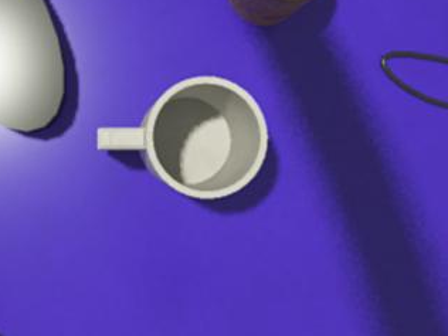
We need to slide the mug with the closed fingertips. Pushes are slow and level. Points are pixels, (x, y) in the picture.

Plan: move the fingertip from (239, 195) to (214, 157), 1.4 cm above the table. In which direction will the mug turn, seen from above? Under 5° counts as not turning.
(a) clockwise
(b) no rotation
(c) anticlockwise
c
